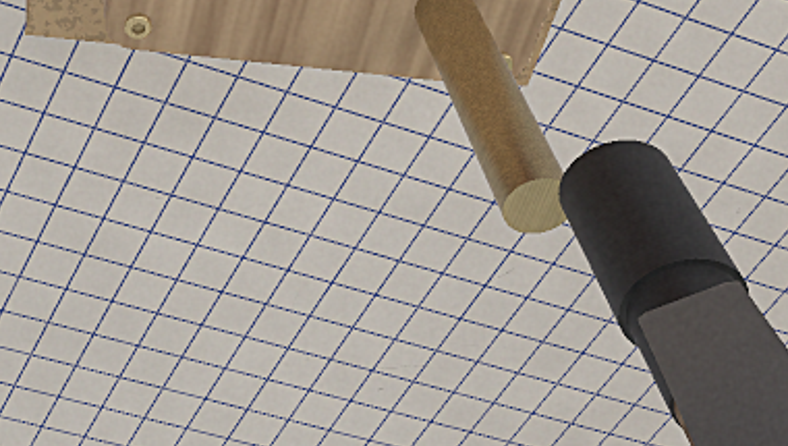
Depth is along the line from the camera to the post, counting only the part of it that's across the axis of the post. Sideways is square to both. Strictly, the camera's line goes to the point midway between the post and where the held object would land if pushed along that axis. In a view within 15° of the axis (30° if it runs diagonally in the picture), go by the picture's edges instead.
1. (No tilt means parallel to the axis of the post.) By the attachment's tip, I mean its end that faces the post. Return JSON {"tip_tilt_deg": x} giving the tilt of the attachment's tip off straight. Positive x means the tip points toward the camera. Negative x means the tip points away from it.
{"tip_tilt_deg": -3}
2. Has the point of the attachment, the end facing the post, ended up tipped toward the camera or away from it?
Away from it
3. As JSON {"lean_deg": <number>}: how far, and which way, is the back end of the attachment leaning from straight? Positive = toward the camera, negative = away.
{"lean_deg": 3}
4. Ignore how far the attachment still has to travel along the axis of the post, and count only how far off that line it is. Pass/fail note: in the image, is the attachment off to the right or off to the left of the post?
Off to the right
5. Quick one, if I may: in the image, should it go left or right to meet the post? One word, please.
left
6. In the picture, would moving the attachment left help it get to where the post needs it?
Yes
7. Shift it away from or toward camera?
Away
